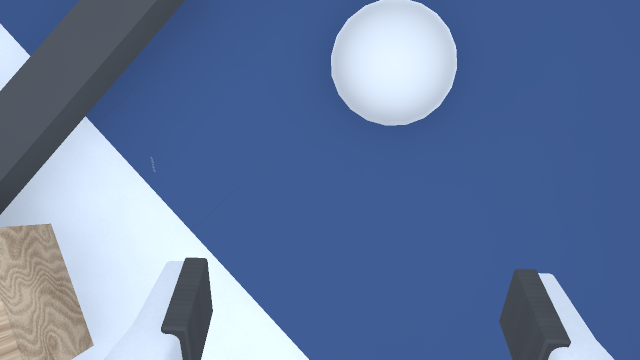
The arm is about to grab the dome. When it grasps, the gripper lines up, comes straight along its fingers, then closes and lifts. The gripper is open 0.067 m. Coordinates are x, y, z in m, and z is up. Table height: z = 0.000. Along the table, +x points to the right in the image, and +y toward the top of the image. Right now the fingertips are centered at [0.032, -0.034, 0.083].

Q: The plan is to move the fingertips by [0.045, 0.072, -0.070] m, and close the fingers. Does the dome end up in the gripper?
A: No

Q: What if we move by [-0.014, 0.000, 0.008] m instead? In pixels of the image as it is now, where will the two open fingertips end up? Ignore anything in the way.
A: [136, 290] and [452, 301]

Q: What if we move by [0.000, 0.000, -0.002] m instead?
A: [212, 284] and [503, 294]

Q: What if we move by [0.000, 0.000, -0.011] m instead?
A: [219, 278] and [490, 287]

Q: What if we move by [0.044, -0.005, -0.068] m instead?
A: [372, 270] and [560, 276]
